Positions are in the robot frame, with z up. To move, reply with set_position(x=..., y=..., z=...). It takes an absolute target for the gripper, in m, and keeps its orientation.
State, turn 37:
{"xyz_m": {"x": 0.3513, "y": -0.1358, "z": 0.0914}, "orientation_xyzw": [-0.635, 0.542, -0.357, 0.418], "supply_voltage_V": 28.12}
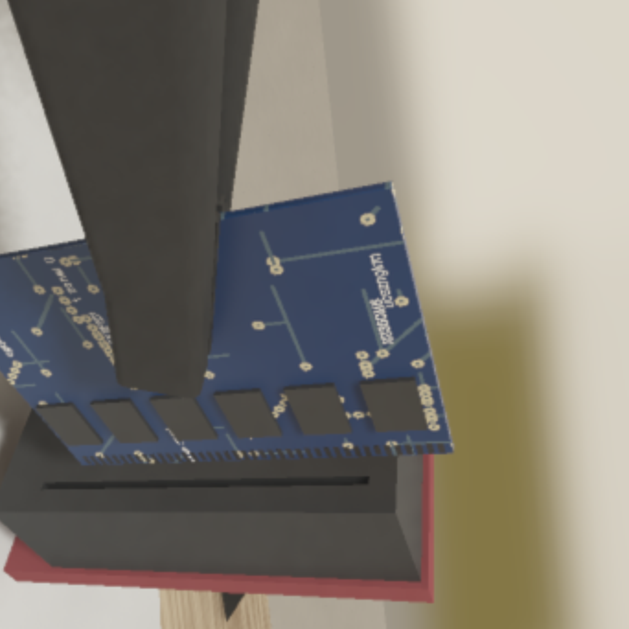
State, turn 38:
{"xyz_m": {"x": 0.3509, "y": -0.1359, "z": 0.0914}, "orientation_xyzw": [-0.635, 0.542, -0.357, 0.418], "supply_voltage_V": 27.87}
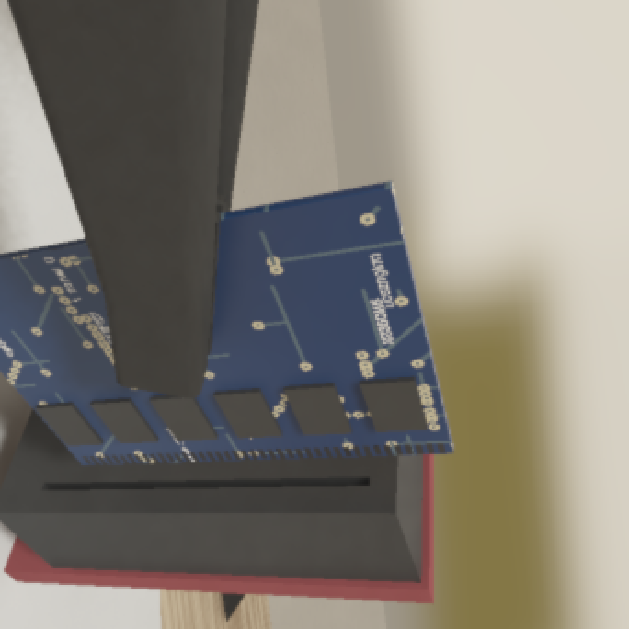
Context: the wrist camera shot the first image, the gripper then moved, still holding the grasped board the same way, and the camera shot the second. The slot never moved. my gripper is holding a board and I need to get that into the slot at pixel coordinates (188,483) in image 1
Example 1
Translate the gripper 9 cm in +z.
set_position(x=0.3509, y=-0.1359, z=0.1814)

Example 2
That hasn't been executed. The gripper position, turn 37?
{"x": 0.3513, "y": -0.1358, "z": 0.0914}
